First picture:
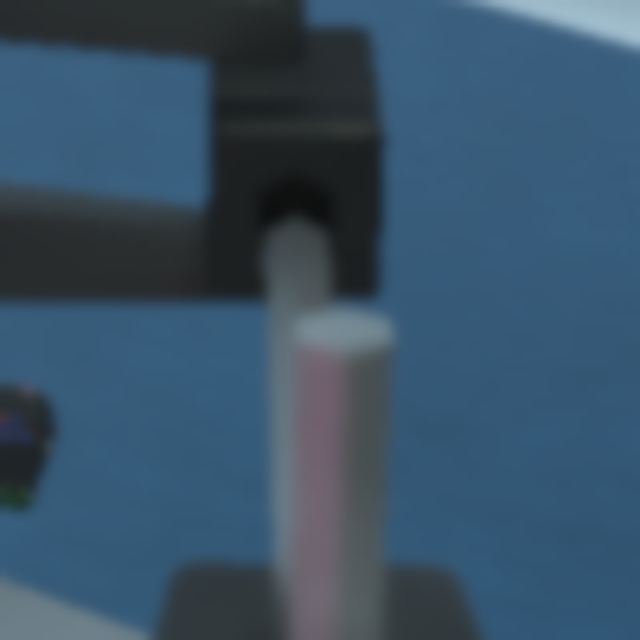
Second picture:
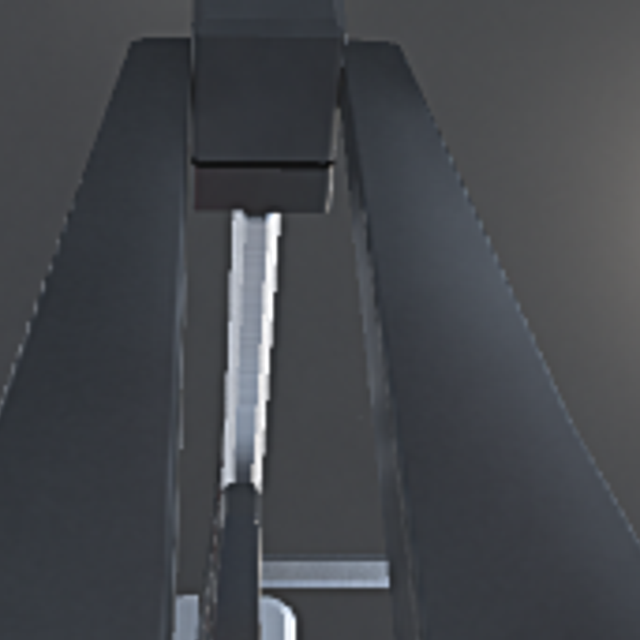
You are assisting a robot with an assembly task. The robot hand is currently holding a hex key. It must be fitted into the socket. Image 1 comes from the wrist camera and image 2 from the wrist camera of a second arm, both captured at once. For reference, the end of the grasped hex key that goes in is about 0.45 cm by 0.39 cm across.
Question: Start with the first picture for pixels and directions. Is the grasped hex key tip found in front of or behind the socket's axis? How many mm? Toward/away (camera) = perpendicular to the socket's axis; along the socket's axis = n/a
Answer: 0.1 mm behind
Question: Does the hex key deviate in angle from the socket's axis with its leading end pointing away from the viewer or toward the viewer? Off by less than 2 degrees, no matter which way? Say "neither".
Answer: neither
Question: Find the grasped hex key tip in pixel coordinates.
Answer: (296, 247)
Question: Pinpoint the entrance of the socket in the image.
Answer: (294, 216)
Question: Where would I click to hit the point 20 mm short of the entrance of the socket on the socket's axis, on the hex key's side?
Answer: (300, 330)
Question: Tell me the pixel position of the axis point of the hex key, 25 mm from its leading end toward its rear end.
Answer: (304, 403)
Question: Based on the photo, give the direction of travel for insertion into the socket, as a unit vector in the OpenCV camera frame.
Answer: [-0.01, -0.41, 0.91]
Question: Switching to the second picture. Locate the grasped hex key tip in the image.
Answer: (256, 204)
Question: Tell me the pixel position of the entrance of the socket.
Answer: (260, 167)
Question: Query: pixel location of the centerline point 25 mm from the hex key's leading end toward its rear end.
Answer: (248, 355)
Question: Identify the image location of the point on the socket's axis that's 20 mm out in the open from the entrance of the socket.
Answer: (253, 296)
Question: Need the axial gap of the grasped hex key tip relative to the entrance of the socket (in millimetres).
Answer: 5.5
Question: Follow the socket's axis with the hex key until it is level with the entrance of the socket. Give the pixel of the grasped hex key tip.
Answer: (258, 167)
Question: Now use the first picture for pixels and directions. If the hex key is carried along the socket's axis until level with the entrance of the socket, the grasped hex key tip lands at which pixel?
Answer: (294, 218)
